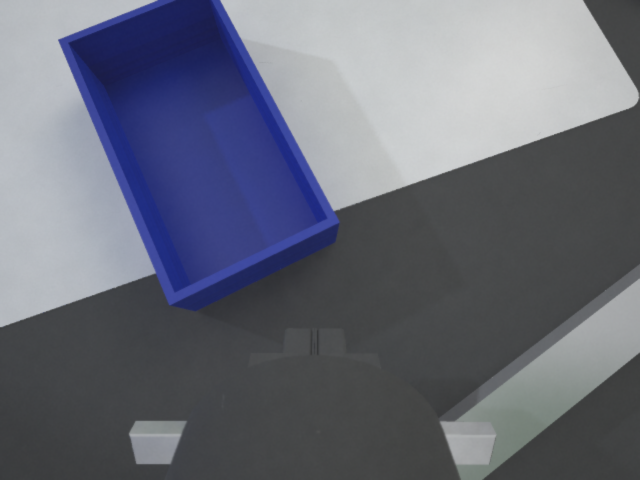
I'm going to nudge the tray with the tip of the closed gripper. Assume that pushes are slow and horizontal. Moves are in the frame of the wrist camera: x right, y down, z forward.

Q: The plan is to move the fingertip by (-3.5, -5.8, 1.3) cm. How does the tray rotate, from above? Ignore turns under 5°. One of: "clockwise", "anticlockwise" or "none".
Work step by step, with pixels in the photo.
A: The push goes from (314, 339) to (240, 208).
In the photo, it goes mostly up.
The center of mass is at (205, 150). Projected to the push's height, it's at (194, 131).
The push's line passes through the center of mass.
Pushing up, through the center of mass, slides it with almost no turn.
Answer: none
